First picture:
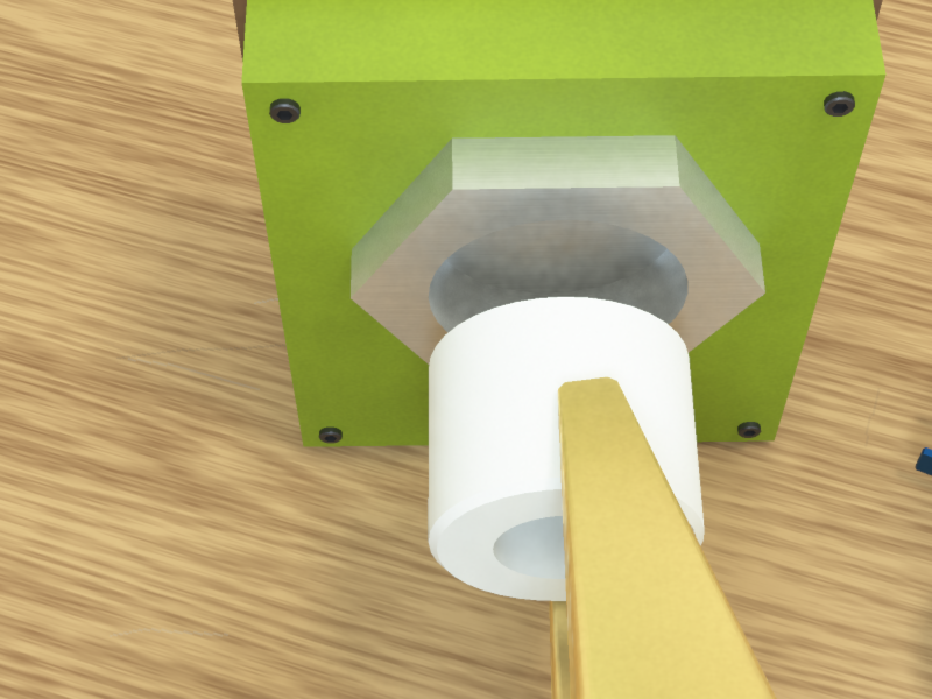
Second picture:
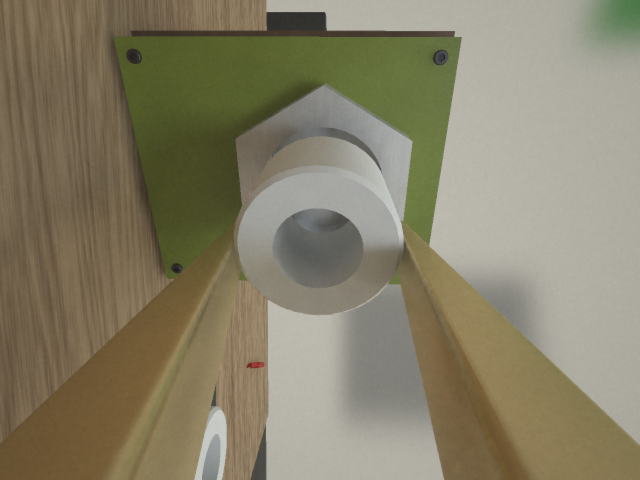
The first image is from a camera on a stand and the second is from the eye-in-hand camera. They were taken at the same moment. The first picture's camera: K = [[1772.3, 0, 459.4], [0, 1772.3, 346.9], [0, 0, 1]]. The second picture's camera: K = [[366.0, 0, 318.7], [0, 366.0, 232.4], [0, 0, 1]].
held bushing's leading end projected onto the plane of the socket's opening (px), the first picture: (554,295)
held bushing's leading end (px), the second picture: (321,202)

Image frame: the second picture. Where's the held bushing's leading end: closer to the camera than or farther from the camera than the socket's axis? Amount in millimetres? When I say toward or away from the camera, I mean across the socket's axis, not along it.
0.5 mm closer

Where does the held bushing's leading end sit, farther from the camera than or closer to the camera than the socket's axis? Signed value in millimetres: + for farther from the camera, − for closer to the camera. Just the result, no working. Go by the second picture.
-0.5
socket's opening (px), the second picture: (322,188)
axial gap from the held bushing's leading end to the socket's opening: 13.1 mm
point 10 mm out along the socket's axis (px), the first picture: (560,350)
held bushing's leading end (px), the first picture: (558,368)
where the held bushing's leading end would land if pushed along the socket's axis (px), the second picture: (322,187)
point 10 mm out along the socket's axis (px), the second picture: (321,199)
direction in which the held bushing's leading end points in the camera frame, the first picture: [-0.01, -0.85, 0.53]
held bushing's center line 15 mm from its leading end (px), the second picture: (319,223)
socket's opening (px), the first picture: (558,295)
